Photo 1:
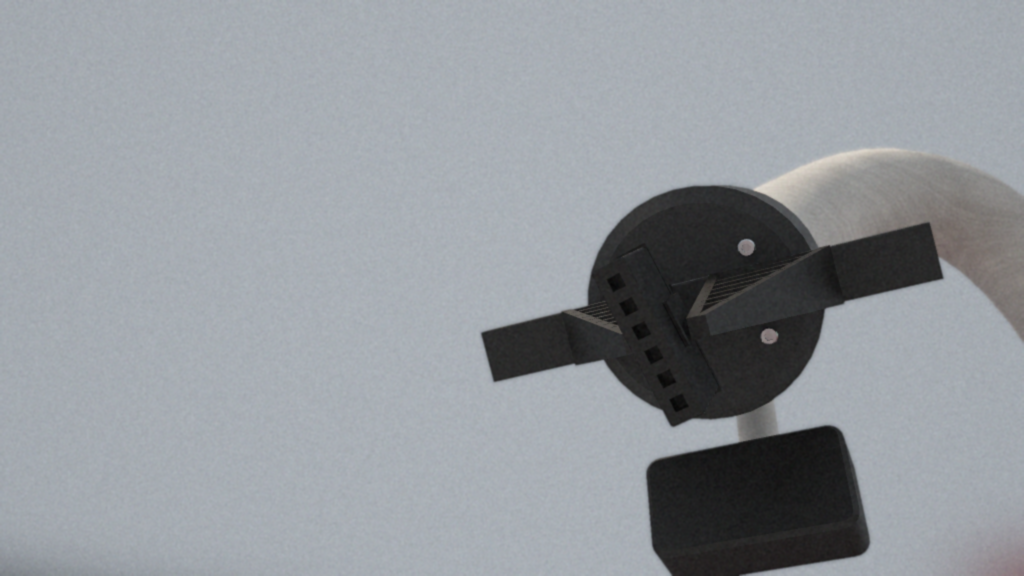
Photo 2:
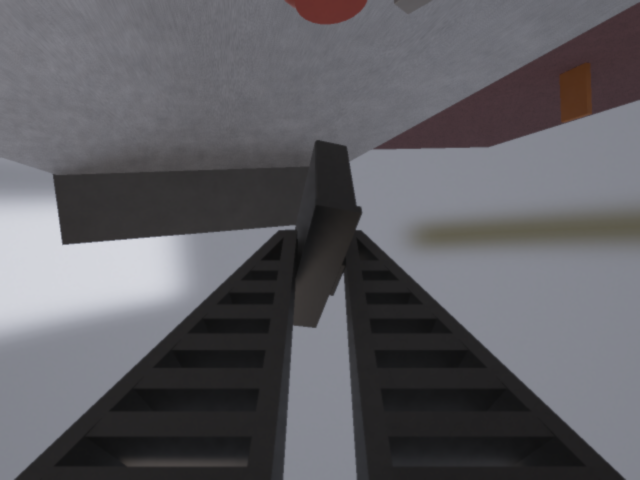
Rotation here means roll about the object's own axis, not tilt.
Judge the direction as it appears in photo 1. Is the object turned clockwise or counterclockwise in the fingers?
counterclockwise
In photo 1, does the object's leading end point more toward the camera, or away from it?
toward
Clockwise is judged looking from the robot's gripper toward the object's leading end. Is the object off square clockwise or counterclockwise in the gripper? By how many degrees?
clockwise, 13°
